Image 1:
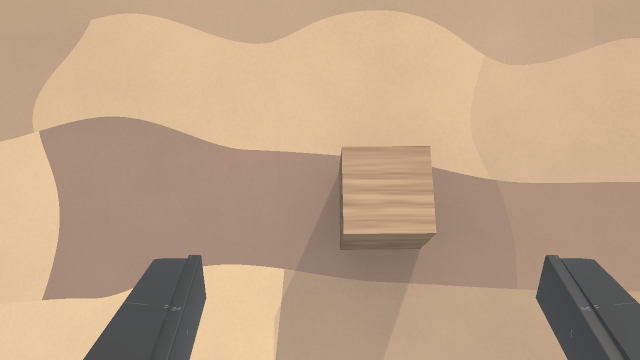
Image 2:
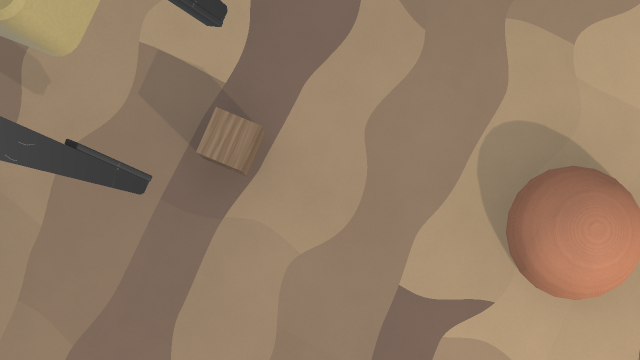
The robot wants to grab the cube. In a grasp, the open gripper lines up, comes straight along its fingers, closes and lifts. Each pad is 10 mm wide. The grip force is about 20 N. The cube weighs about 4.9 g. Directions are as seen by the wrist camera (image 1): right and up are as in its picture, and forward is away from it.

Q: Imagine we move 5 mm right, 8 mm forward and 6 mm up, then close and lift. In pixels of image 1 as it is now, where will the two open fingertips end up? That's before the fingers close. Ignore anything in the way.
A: [236, 241] and [548, 241]

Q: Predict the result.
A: The fingers miss it, and close on air.

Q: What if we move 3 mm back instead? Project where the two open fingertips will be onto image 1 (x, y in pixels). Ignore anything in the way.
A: [200, 278] and [545, 278]
